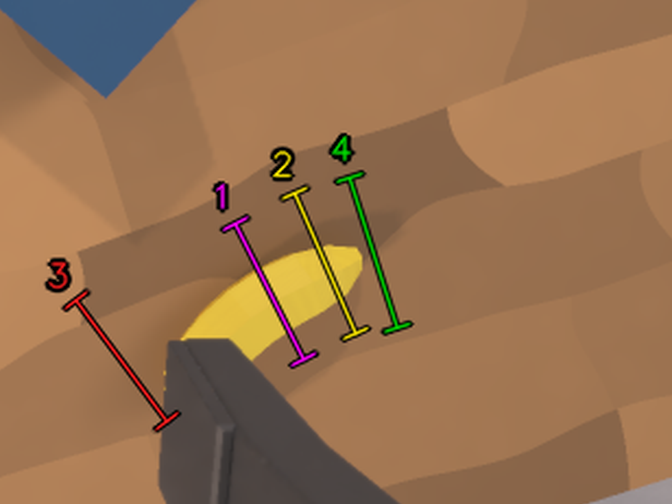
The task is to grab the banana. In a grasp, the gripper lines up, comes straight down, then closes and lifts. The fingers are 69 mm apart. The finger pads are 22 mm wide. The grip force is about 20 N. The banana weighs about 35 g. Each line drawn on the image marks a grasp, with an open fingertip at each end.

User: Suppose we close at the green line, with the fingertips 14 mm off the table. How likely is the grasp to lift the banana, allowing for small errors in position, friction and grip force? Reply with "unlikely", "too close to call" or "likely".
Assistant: unlikely
